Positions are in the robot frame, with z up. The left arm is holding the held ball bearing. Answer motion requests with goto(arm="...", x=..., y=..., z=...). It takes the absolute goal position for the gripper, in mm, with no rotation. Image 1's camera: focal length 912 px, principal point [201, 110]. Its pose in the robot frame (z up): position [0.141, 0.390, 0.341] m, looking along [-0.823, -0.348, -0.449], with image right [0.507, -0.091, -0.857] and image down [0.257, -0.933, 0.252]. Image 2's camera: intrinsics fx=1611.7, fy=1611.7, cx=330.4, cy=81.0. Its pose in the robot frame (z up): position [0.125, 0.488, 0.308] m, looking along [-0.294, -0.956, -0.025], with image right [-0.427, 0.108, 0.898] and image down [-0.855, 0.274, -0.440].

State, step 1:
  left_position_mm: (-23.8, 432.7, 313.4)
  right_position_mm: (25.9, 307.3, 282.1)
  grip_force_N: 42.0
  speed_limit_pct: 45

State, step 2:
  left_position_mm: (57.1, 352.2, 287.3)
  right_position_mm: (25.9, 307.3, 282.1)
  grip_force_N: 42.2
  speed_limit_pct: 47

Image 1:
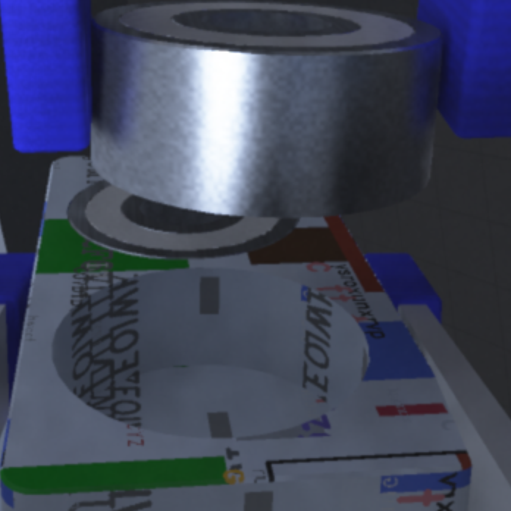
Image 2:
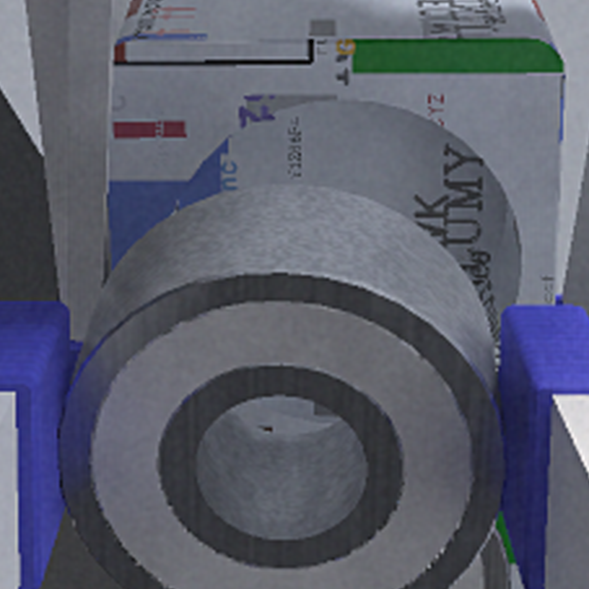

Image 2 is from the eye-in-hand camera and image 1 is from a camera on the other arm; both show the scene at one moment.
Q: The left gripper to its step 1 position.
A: goto(arm="left", x=-23.8, y=432.7, z=313.4)

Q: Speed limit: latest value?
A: 47%

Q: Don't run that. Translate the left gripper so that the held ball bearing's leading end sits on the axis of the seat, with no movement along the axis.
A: goto(arm="left", x=53.9, y=352.7, z=291.7)
